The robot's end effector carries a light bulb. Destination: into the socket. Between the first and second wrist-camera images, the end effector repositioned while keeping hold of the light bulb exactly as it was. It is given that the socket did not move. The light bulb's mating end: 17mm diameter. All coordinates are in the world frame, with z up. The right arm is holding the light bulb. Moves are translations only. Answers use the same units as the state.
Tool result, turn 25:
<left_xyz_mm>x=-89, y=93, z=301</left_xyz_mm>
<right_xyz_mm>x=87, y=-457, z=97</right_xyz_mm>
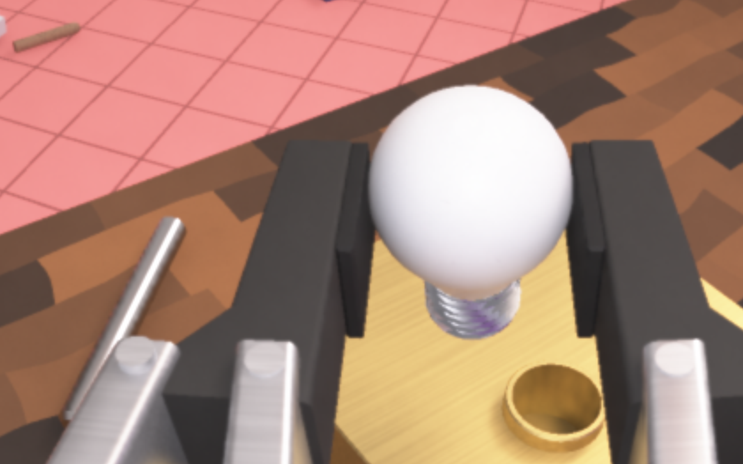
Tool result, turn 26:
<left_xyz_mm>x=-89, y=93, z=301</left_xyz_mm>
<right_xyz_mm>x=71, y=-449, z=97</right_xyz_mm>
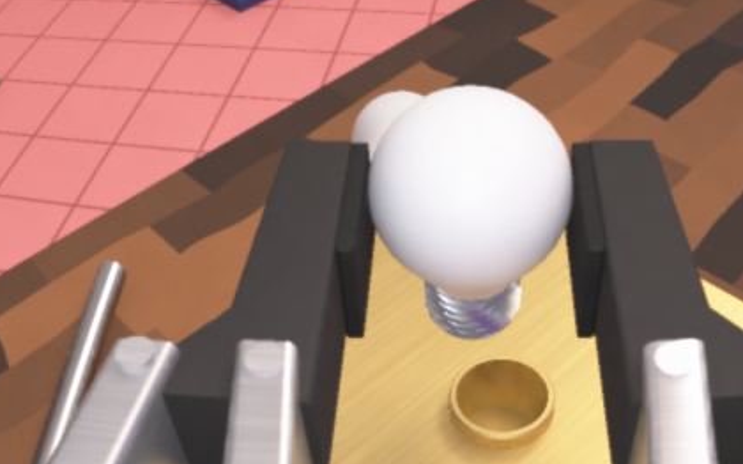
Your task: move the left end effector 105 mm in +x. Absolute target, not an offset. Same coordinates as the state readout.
x=16, y=93, z=301

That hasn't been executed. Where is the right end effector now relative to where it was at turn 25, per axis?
x=-16, y=8, z=0
